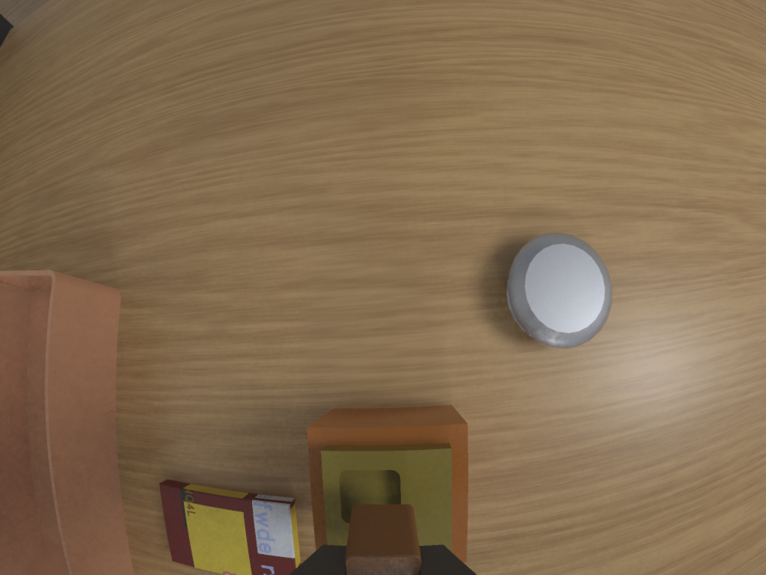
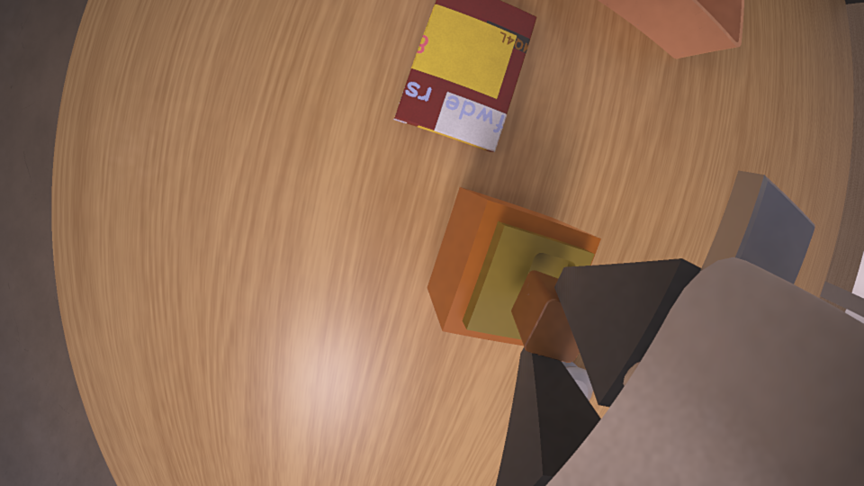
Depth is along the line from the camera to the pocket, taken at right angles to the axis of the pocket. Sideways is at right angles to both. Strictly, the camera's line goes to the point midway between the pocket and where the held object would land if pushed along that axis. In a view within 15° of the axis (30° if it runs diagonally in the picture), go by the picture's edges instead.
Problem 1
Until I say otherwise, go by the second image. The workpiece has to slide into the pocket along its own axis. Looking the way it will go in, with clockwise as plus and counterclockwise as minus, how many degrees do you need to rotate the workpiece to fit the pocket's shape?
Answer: -2.2°
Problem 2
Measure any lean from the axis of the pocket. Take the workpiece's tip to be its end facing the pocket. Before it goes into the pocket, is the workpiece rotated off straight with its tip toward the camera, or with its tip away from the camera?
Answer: It's rotated with its tip away from the camera.
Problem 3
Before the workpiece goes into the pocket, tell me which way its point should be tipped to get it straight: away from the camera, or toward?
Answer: Toward
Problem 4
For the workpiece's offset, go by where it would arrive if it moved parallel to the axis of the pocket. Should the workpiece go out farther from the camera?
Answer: Yes
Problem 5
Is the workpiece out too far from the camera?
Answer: No
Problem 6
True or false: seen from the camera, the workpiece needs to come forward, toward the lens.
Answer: False
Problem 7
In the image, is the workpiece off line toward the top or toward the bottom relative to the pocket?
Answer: Toward the bottom
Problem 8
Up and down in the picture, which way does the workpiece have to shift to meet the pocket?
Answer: Up
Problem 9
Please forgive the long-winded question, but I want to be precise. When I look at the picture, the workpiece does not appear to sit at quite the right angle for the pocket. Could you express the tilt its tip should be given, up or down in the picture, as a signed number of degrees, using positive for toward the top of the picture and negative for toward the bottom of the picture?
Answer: -6.9°
